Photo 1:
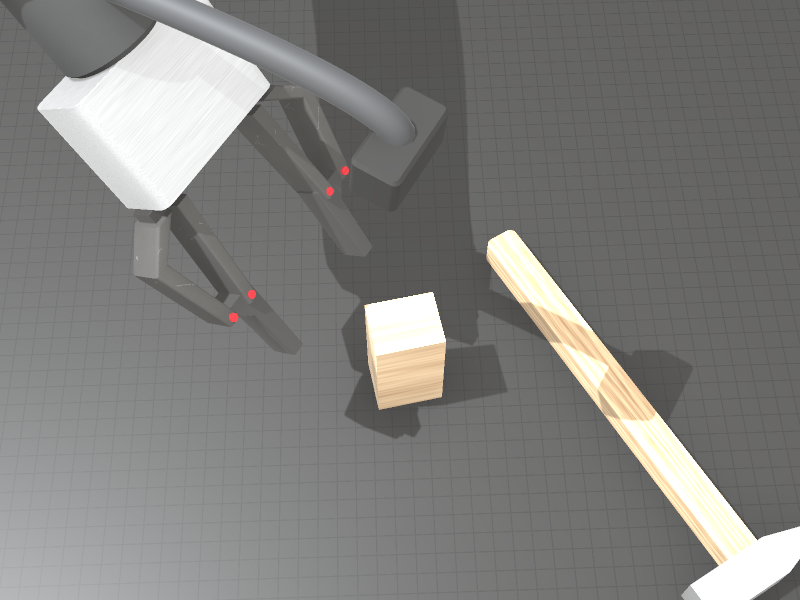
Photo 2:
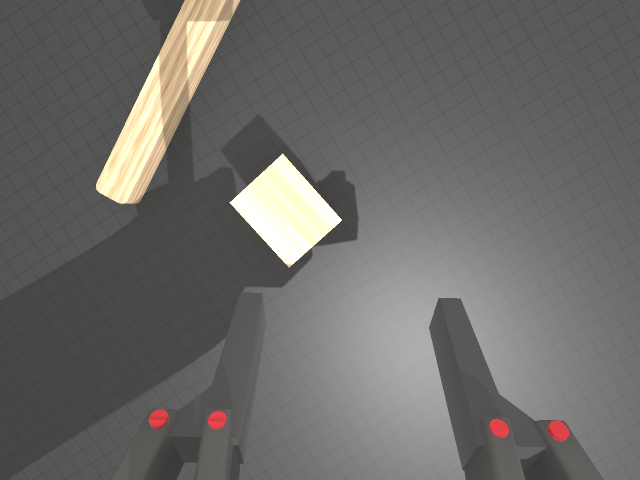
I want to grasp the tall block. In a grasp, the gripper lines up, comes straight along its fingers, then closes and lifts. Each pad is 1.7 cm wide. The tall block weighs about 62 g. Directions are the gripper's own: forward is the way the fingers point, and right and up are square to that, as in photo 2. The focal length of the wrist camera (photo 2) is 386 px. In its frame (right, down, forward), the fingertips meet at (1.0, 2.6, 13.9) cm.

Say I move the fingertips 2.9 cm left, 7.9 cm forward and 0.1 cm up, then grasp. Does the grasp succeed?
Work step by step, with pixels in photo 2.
Open fingertips: (227, 184) and (346, 187)
Their height above the table: 5.5 cm
Way in: clear.
The fingers overlap it by 3.4 cm from their tips.
Width at the pads: 5.1 cm
Once gripped, the pads press on it head-on.
Weight: about 62 g
Center of mass: (292, 209)
The pads can hold that.
Answer: Yes

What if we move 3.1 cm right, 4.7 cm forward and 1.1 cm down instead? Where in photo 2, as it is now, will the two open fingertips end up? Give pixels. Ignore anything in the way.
(345, 247) and (475, 250)

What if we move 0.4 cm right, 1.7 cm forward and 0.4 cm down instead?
(281, 282) and (433, 286)

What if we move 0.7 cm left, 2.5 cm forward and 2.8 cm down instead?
(261, 305) and (395, 308)

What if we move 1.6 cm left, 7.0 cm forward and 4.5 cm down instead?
(259, 262) and (365, 264)

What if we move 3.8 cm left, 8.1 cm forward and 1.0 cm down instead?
(214, 199) and (328, 202)

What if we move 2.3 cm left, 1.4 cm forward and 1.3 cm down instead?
(215, 301) and (364, 305)

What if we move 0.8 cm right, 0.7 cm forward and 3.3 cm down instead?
(291, 345) and (433, 349)

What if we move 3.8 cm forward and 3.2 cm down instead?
(279, 289) and (404, 293)
